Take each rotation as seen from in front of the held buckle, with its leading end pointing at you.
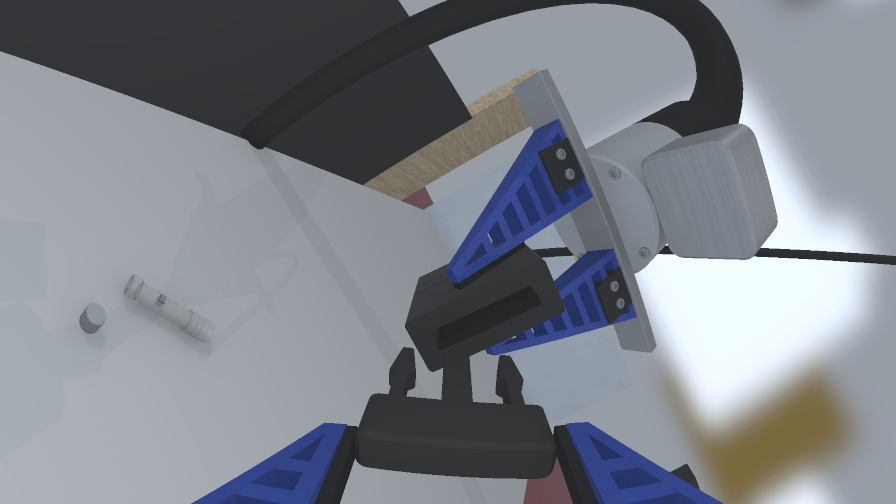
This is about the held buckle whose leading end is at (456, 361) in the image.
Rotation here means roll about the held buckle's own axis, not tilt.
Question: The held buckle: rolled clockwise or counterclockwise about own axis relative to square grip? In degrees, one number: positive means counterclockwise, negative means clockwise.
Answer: 5
